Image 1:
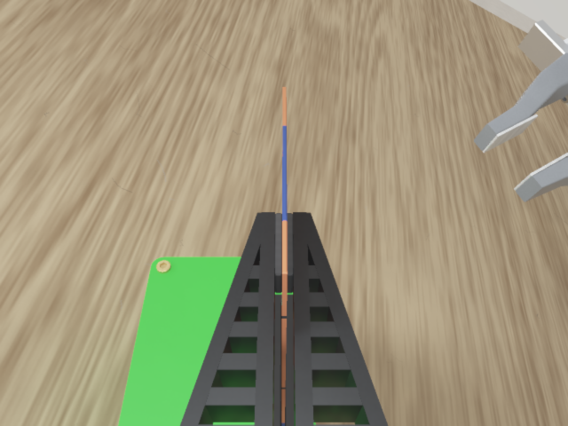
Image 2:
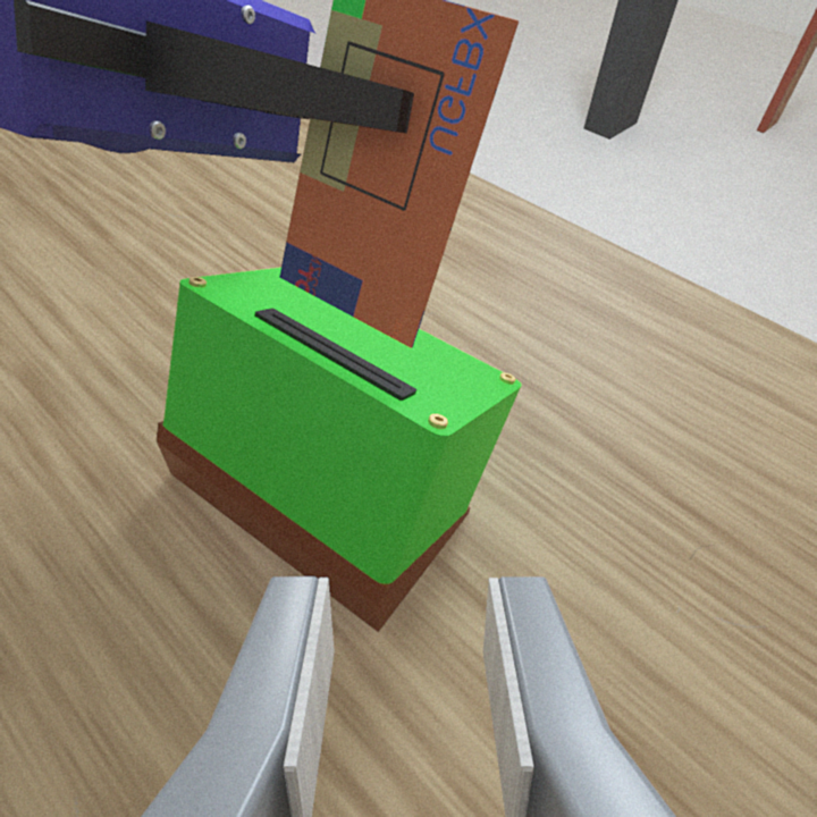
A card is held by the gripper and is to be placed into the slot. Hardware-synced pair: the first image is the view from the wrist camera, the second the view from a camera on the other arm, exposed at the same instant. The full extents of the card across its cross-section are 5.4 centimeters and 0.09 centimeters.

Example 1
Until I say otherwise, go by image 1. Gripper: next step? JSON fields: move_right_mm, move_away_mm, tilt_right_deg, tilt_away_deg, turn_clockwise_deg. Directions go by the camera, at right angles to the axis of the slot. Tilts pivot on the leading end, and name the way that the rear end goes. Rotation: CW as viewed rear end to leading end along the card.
{"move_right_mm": 0.0, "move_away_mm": 0.0, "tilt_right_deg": 0, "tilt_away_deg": 0, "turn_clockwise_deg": 0}
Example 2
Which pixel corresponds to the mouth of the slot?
(283, 370)
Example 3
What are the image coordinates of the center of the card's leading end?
(283, 353)
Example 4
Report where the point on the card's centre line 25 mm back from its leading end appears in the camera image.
(283, 314)
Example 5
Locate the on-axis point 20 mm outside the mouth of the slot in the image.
(283, 343)
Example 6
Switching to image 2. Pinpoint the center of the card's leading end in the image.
(342, 311)
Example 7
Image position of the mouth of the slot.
(333, 348)
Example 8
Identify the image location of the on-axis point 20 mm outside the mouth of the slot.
(347, 291)
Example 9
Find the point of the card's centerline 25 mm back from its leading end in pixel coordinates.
(362, 234)
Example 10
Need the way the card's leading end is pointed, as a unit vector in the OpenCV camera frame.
[-0.28, 0.84, 0.47]
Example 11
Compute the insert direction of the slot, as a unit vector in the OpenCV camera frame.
[-0.29, 0.84, 0.46]
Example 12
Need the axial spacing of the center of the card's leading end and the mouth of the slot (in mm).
13.3
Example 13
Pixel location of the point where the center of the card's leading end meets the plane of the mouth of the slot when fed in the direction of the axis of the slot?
(332, 348)
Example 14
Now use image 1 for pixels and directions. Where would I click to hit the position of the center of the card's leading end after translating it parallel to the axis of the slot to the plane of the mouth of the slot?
(283, 370)
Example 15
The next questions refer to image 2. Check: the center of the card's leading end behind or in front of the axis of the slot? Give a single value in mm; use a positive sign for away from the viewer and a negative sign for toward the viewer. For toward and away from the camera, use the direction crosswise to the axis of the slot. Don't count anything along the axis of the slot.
0.0
